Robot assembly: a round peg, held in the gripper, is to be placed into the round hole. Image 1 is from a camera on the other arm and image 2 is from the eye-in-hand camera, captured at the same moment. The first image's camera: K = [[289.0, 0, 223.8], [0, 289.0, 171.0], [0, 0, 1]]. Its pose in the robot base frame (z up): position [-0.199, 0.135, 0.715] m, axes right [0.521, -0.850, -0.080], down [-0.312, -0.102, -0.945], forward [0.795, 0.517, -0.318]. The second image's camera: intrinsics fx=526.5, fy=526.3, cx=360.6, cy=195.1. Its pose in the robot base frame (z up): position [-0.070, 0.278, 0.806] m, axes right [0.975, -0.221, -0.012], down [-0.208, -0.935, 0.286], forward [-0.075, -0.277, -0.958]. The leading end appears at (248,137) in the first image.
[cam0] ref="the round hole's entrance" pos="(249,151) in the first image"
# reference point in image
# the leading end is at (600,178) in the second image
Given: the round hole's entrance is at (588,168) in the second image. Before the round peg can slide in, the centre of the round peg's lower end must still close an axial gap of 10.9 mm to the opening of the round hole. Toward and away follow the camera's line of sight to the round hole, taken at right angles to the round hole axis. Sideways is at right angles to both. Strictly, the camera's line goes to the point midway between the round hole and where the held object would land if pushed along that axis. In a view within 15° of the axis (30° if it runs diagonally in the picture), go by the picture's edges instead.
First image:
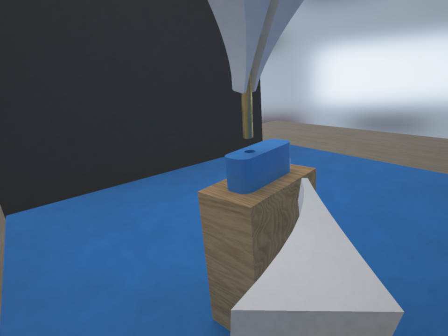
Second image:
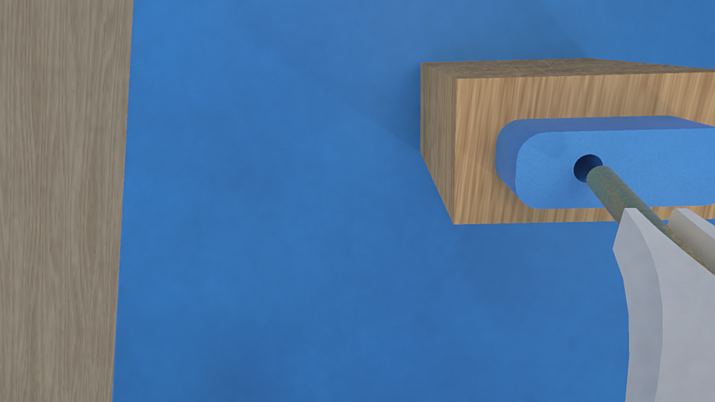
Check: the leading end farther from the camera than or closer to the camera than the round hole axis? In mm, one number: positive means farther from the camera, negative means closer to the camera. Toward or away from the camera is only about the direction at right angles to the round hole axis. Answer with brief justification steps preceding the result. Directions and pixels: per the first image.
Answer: The first image: leading end at (248,137), round hole at (249,151)
The second image: leading end at (600,178), round hole at (588,168)
Let g be the gap along the axis, d the offset away from the first image's camera, and s the offset to the right in the first image
s ≈ -0.7 mm
In the first image it looks 10.3 mm out along the axis: 0.97 g + 0.26 d = 10.3
In the second image it looks 0.6 mm across the axis (down is positive): -0.94 d + 0.34 s = 0.6
Solving: g = 10.9 mm, d = -0.9 mm
Answer: -0.9
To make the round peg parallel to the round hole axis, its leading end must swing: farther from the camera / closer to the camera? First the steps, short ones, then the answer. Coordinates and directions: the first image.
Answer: If it were straight, the round peg would be seen about 78° from end-on
It's seen about 70° from end-on
Its rear end leans 78 - 70 = 8° closer to the camera, so its leading end points farther from the camera
Answer: Closer
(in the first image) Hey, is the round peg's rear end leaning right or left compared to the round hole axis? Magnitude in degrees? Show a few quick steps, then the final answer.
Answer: Leading end at (248,137)
30 mm back along its center line: (246,94)
If it were straight, that would be at (245,93)
The difference has a component of 0.8 px right
At about 1.49 px/mm, that's 0.8 / 1.49 = 0.5 mm
Its rear end leans asin(0.5 / 30) = 1° that way, so its leading end points left
Answer: 1° right
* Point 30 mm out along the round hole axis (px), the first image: (247,109)
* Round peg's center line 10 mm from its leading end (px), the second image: (613,193)
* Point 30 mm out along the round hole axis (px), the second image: (640,199)
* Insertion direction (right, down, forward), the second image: [0.01, -0.29, 0.96]
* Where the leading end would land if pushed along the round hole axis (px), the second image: (584,168)
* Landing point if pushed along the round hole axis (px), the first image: (248,151)
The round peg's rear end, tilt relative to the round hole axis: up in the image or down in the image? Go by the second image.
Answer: Down
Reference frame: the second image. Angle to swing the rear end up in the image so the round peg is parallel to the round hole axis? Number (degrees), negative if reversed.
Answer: 8
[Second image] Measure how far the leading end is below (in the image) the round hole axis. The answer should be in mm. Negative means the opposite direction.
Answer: 0.6
